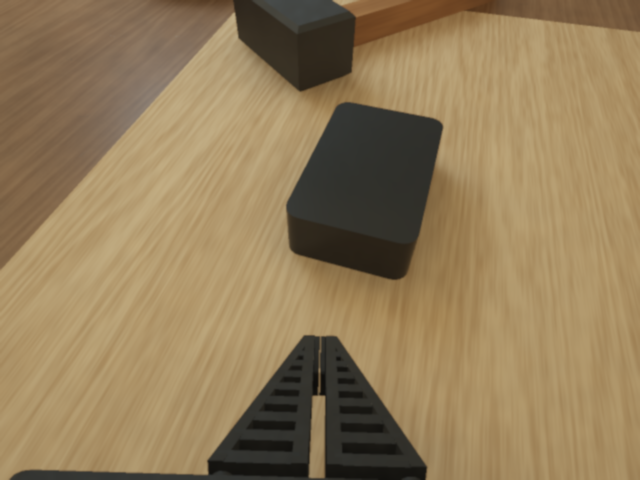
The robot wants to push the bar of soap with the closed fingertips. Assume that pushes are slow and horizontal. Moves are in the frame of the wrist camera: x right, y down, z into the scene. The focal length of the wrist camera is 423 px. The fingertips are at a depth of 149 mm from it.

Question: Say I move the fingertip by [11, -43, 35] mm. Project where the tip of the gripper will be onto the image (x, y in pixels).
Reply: [346, 226]

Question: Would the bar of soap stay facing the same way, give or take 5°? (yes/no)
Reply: yes

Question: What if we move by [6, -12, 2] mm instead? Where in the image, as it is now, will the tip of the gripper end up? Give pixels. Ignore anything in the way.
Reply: [336, 310]

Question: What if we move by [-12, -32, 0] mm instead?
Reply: [287, 256]

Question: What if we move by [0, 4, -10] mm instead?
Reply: [320, 366]

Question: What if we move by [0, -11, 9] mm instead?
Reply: [321, 312]
